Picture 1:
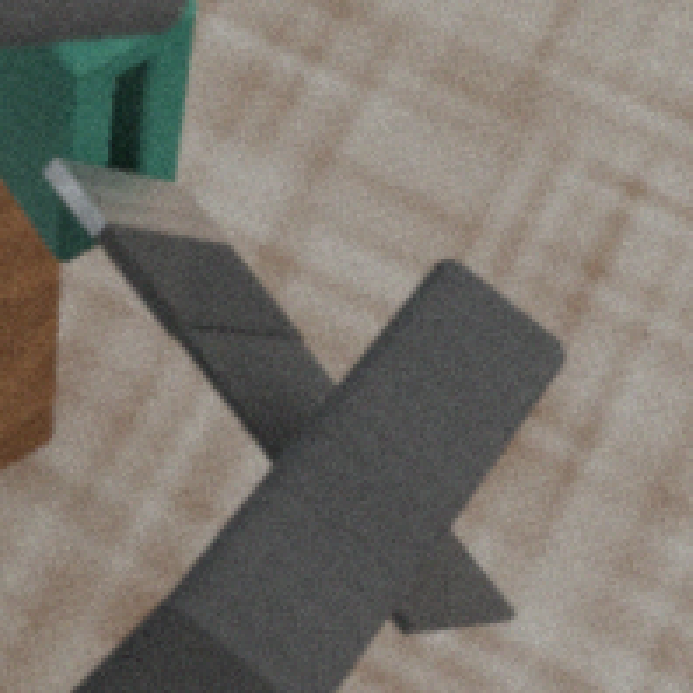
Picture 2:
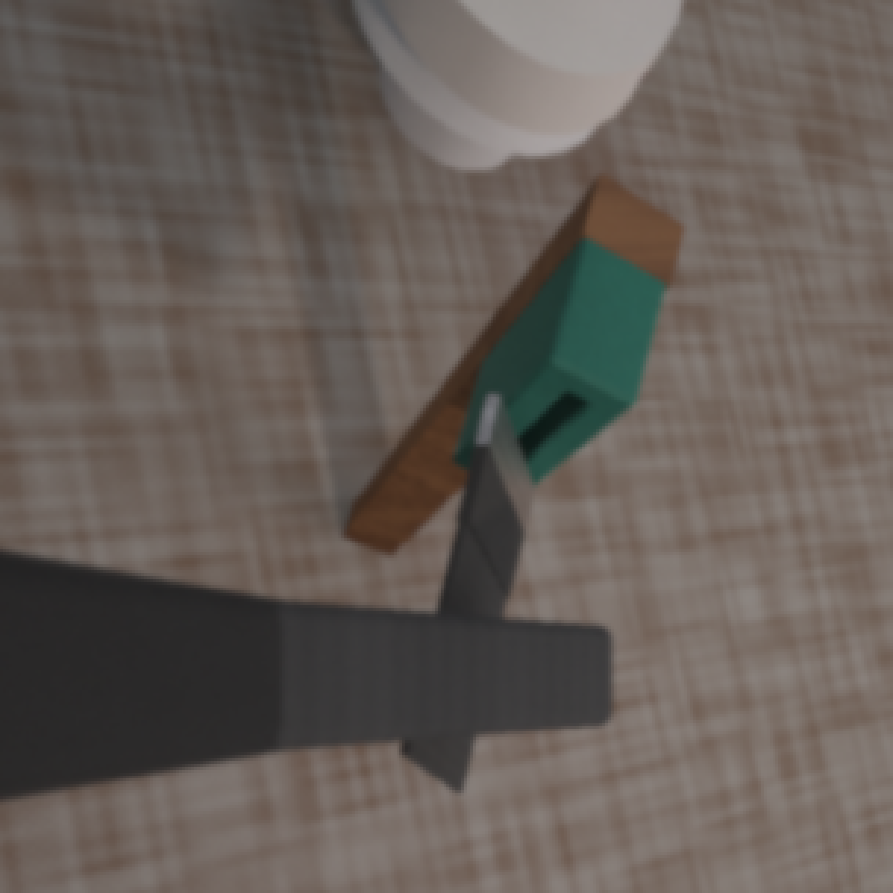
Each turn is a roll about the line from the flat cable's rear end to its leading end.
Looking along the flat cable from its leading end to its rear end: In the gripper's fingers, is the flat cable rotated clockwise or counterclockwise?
Counterclockwise
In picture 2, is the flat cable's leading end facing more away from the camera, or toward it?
Away
